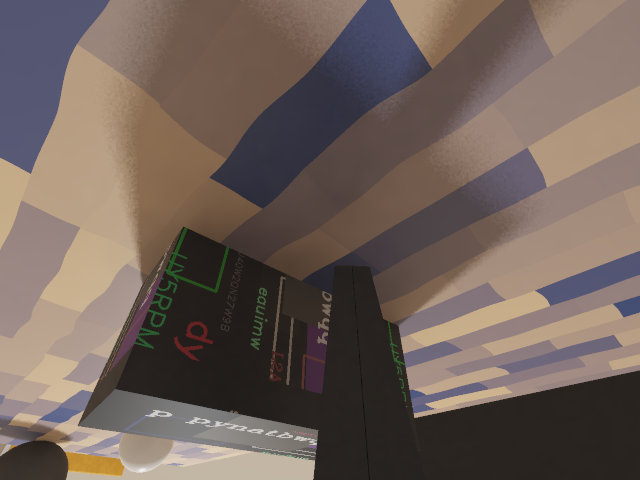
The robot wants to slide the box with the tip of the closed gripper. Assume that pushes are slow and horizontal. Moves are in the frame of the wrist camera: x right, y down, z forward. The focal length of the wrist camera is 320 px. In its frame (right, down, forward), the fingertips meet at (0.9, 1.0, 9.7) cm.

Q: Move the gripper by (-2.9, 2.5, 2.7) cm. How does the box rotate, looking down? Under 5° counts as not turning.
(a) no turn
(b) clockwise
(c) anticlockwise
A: c

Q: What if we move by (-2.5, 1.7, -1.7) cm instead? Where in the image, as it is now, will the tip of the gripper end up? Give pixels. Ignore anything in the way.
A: (257, 347)
